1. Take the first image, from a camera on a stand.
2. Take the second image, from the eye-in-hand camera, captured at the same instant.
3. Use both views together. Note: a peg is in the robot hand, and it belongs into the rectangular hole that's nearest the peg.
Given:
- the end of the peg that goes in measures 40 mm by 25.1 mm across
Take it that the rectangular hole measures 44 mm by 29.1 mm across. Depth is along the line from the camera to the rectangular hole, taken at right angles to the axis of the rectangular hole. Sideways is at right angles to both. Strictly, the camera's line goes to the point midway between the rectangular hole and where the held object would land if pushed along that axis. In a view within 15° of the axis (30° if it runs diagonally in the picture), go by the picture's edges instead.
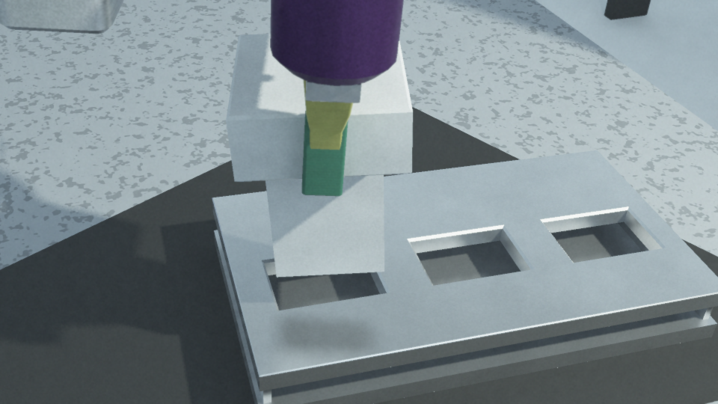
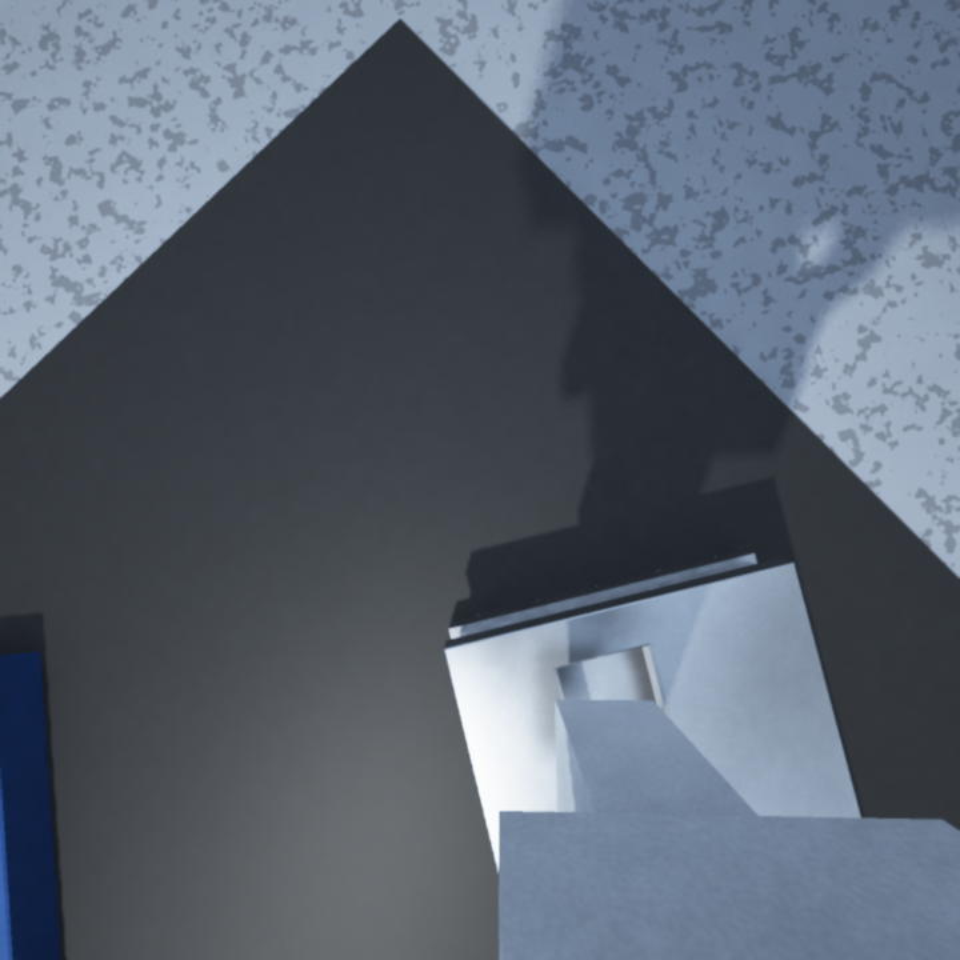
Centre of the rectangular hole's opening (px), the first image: (324, 276)
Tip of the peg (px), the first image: (330, 252)
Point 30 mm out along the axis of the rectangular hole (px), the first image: (326, 217)
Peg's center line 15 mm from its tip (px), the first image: (328, 221)
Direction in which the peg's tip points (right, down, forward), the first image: [0.03, 0.79, 0.61]
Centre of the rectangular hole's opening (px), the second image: (621, 729)
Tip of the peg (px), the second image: (606, 782)
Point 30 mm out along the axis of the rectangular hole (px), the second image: (663, 802)
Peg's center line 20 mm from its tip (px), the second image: (632, 842)
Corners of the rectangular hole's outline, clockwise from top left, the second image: (556, 669), (649, 646), (685, 789), (592, 812)
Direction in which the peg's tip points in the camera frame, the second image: [0.03, 0.10, 0.99]
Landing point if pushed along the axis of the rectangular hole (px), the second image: (585, 733)
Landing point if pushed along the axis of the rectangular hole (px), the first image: (328, 294)
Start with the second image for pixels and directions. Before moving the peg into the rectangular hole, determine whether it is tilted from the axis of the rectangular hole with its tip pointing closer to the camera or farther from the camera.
Farther
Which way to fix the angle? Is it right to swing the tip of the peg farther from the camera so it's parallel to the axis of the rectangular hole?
No
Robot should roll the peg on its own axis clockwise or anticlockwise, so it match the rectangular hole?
anticlockwise
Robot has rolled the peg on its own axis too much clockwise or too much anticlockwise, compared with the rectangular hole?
clockwise
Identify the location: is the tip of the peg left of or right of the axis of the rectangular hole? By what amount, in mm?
10.3 mm left
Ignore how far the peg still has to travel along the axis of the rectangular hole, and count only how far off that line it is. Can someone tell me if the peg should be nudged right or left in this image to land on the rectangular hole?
It should be nudged right.
